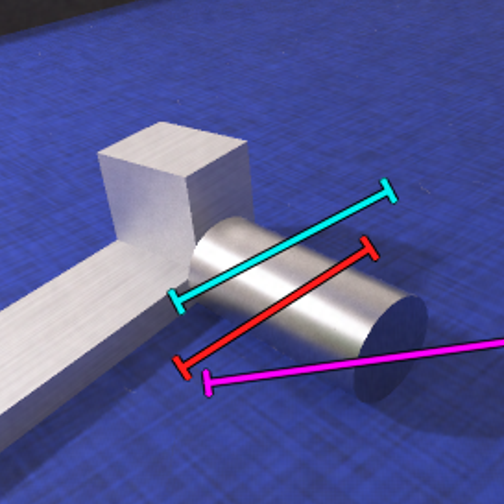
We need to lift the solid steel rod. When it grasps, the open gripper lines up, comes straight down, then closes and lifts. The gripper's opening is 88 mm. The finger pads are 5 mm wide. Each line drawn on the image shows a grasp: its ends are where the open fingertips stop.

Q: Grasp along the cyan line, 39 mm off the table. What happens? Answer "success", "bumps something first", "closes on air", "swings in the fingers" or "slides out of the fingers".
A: closes on air
